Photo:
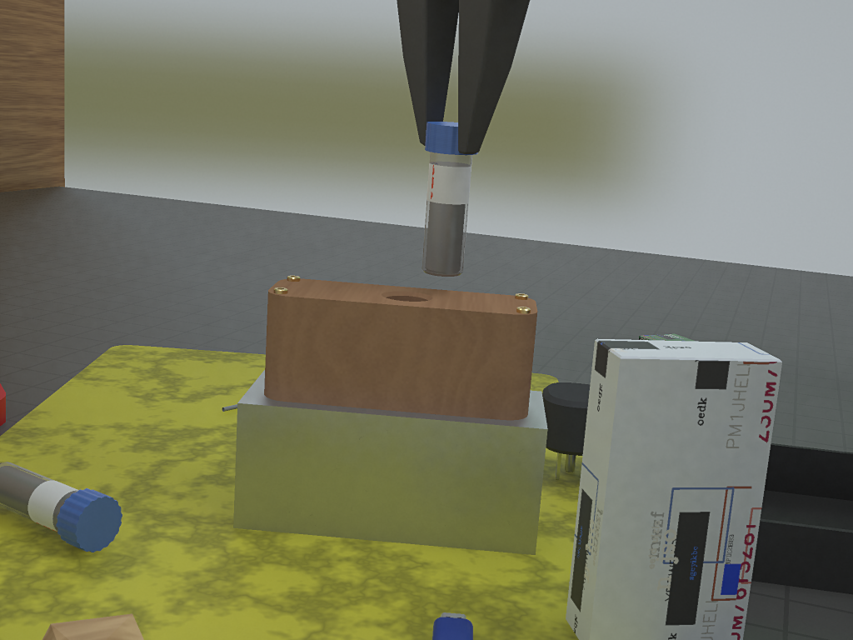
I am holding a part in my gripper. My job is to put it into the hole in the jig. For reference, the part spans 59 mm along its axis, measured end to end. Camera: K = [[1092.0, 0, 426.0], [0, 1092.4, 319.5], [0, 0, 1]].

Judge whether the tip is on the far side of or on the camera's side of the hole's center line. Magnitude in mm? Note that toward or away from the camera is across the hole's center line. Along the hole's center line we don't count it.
13.7 mm to the far side
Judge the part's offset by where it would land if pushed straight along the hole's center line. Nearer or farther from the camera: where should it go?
nearer
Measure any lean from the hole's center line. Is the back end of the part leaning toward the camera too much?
Yes
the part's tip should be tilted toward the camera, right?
yes
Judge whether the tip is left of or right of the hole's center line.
Right
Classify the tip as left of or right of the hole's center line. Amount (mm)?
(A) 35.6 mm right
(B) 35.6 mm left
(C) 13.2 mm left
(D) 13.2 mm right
D
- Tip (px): [442, 272]
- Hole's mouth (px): [407, 296]
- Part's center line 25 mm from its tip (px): [446, 210]
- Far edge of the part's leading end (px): [442, 268]
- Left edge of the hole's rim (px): [385, 294]
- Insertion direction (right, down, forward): [-0.07, 0.98, 0.21]
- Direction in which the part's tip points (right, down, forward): [-0.07, 0.97, 0.25]
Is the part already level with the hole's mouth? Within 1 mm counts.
No
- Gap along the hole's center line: 7.9 mm
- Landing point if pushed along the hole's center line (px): [440, 292]
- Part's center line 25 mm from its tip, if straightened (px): [446, 210]
